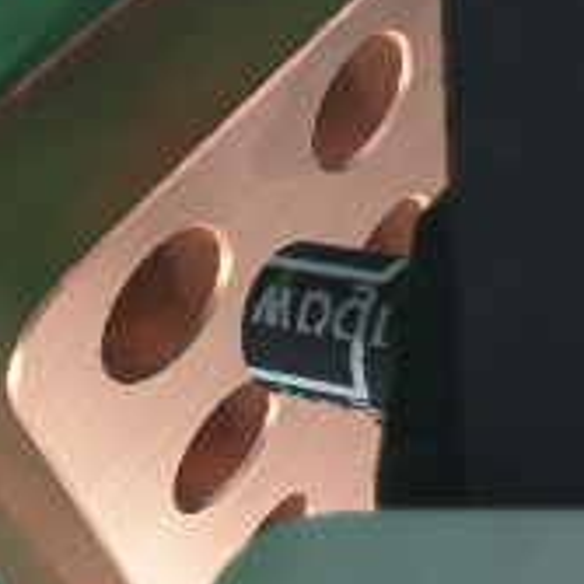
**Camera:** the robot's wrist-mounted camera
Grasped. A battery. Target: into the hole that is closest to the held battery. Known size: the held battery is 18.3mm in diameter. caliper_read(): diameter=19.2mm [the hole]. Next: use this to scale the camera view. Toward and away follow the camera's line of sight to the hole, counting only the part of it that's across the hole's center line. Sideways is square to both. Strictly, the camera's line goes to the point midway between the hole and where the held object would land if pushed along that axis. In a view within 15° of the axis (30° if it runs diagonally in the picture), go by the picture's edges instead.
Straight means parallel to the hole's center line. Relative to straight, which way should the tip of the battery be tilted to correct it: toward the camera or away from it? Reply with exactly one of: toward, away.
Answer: toward
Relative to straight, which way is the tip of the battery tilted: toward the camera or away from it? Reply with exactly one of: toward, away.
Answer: away
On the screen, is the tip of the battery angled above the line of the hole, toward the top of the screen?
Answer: No
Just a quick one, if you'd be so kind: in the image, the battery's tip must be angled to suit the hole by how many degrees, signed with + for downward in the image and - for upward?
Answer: -15°
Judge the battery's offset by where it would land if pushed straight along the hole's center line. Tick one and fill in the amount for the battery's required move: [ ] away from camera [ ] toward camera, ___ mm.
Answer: Toward camera, 3.7 mm
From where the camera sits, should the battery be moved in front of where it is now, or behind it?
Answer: in front
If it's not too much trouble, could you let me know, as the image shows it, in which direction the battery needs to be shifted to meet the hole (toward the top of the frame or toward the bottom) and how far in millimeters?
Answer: Toward the bottom of the frame, 5.7 mm
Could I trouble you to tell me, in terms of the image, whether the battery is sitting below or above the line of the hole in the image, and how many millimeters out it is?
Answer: Above, 5.7 mm
